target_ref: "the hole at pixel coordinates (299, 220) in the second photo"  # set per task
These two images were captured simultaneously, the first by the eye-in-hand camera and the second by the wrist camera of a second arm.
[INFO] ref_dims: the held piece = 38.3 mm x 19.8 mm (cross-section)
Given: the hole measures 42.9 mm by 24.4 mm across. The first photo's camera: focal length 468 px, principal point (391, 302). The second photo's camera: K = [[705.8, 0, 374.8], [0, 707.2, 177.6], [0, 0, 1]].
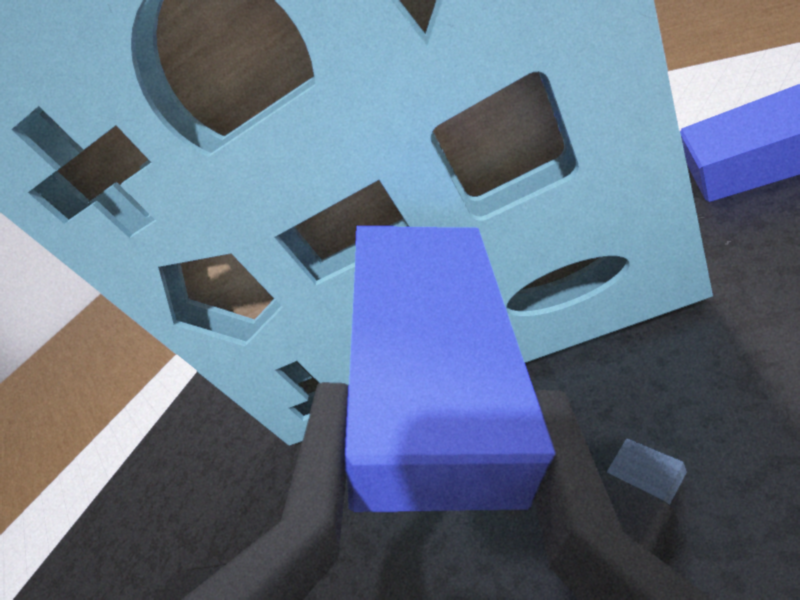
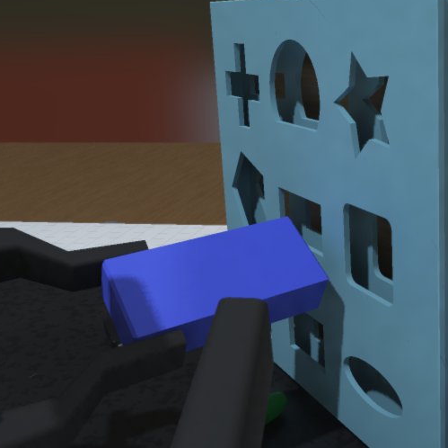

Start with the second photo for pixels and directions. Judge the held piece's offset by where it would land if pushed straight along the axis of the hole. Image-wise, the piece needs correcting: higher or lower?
Higher

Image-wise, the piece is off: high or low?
Low

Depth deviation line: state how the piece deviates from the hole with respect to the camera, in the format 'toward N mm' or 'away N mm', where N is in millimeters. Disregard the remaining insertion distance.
toward 15.7 mm

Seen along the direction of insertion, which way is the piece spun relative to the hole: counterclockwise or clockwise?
It's spun clockwise.

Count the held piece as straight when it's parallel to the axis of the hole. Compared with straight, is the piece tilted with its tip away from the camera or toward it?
It's tilted with its tip away from the camera.

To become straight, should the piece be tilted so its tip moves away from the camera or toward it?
It should be tilted so its tip moves toward the camera.

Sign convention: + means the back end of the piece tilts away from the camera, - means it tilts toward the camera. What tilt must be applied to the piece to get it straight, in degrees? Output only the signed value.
+2

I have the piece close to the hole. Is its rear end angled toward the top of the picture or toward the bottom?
Bottom
